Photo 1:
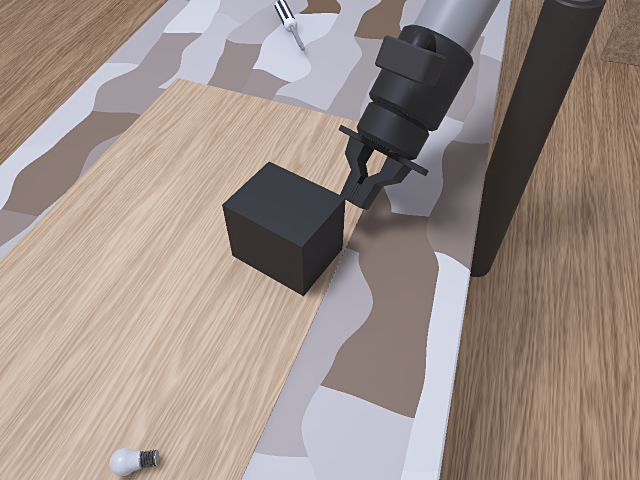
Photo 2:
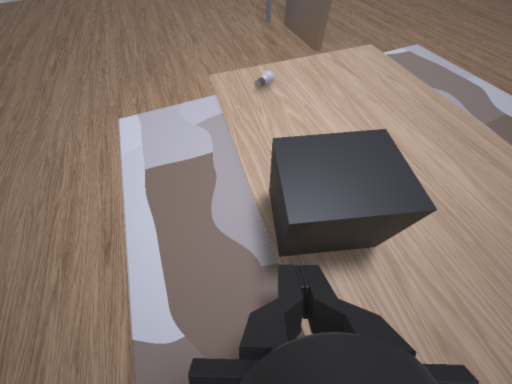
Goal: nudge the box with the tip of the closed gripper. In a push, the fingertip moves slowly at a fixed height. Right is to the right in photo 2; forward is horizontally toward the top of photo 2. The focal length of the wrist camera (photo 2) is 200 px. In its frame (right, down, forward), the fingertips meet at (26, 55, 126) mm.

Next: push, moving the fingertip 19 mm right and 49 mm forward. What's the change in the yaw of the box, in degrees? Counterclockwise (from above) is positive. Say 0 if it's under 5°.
-6

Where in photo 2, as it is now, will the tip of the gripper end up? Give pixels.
(315, 209)

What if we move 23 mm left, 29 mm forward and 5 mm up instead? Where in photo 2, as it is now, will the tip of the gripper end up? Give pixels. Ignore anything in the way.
(261, 233)

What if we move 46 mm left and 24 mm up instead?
(217, 272)

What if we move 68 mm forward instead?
(288, 189)

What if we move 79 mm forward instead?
(287, 178)
